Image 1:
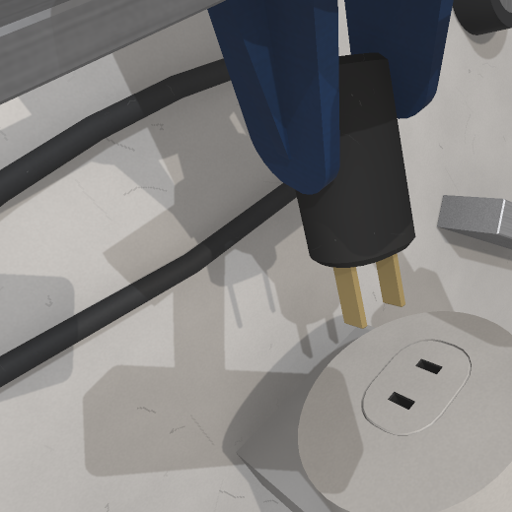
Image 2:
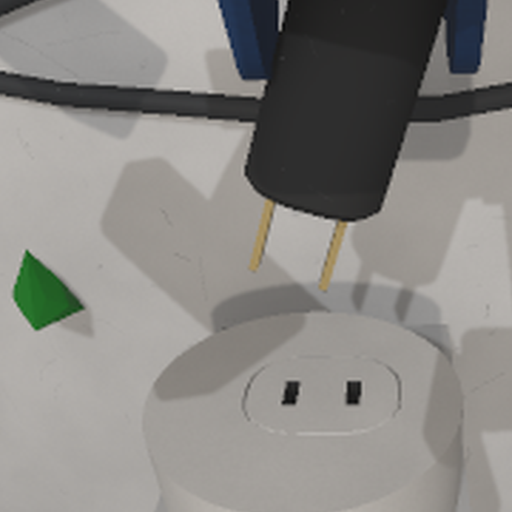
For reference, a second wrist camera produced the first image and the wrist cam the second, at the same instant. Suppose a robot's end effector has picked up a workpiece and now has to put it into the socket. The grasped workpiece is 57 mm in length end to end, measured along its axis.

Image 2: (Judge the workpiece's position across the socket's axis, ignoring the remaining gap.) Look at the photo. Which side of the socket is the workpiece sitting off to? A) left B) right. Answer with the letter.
A

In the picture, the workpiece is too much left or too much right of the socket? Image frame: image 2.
Too much left

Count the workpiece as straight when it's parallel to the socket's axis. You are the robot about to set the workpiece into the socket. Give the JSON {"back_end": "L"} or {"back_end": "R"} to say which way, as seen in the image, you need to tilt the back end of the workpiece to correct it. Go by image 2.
{"back_end": "L"}

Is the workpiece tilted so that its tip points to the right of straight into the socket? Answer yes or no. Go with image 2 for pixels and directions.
no

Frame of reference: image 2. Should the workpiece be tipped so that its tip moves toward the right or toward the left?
Its tip should move toward the right.

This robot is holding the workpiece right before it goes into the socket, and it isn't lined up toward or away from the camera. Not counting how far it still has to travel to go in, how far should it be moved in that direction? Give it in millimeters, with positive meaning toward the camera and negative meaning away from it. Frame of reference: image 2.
-2.1 mm

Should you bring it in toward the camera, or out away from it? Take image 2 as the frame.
Out away from it
